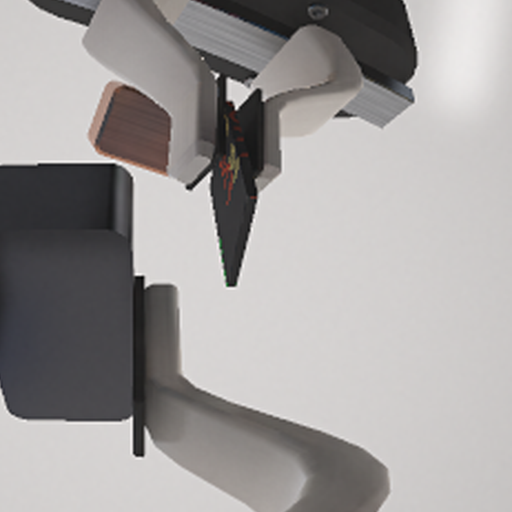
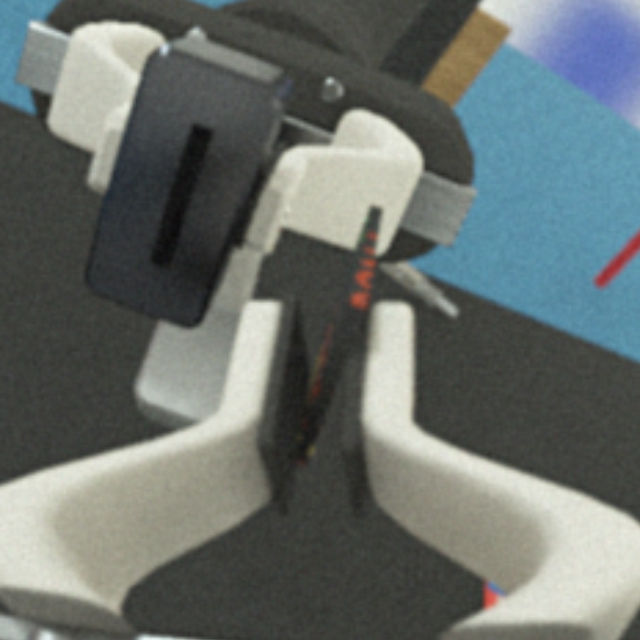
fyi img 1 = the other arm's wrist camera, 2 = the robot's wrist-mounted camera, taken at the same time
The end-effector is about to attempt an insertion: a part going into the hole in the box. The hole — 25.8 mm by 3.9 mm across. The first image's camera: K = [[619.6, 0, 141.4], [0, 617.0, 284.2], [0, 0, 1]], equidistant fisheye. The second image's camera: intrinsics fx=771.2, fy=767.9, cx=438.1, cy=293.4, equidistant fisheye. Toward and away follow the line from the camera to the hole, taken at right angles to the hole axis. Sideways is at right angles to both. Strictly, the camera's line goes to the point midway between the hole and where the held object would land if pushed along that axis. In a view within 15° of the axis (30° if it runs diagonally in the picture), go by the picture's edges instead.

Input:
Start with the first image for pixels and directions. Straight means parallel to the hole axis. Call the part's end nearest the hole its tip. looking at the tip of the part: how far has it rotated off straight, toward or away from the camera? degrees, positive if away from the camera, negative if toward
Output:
+3°
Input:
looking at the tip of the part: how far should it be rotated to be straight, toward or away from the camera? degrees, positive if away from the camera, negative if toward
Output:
-3°
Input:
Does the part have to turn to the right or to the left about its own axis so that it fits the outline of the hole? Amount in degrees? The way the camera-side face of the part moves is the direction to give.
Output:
3° left
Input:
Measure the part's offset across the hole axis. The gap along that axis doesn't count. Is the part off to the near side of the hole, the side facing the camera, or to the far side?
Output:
far
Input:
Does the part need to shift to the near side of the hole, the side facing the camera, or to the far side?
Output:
near
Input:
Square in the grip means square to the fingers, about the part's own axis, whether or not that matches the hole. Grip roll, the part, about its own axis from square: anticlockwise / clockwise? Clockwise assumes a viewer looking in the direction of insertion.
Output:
clockwise
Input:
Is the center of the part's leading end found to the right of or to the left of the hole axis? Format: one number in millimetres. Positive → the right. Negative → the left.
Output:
29.9
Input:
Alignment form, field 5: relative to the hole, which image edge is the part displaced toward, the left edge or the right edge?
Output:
Right edge
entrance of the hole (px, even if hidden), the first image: (74, 271)
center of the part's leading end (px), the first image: (241, 245)
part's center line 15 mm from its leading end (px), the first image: (231, 193)
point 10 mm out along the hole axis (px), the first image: (78, 233)
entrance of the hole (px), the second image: (179, 198)
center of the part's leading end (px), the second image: (351, 275)
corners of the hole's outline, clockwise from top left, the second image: (192, 121), (215, 129), (169, 270), (148, 262)
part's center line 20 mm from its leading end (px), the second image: (336, 339)
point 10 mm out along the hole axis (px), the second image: (162, 218)
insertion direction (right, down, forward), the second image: [-0.05, -0.41, 0.91]
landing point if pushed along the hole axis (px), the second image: (354, 253)
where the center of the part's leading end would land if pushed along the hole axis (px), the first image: (247, 279)
